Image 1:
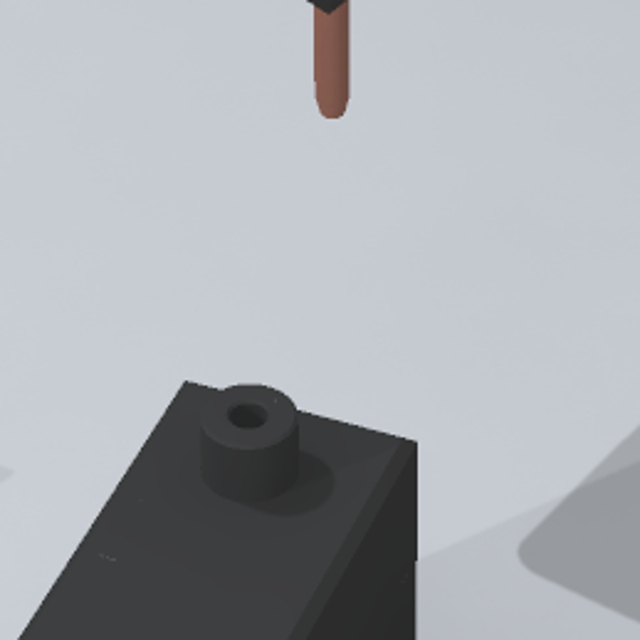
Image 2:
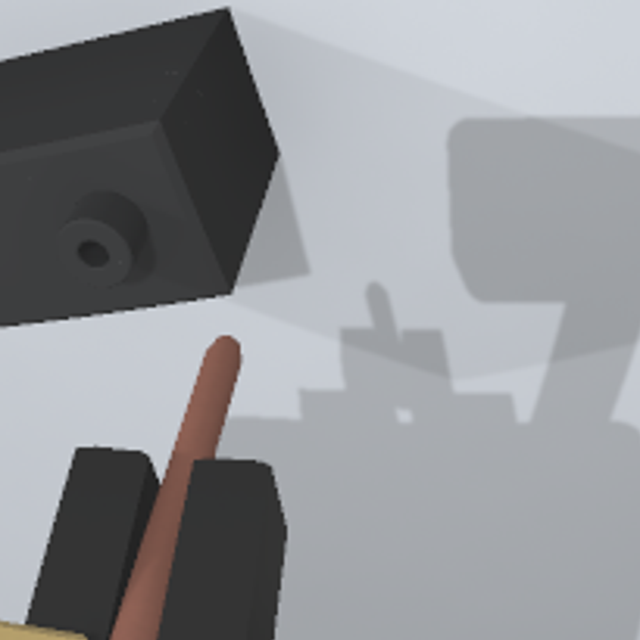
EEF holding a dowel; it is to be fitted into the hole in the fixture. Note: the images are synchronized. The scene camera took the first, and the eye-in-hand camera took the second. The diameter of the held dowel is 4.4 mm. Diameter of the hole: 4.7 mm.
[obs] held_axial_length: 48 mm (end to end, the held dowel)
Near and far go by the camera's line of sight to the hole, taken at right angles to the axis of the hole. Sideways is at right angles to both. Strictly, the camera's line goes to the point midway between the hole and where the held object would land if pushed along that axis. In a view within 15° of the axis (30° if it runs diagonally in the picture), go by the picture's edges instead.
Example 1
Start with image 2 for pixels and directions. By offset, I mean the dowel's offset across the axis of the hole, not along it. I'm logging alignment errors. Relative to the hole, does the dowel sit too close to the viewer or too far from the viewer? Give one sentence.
It sits too close to the viewer.
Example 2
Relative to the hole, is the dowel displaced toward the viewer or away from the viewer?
Toward the viewer
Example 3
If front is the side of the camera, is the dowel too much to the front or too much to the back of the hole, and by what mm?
Too much to the front, 17.6 mm.
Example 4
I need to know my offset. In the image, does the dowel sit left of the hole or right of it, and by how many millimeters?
Right of it, 20.7 mm
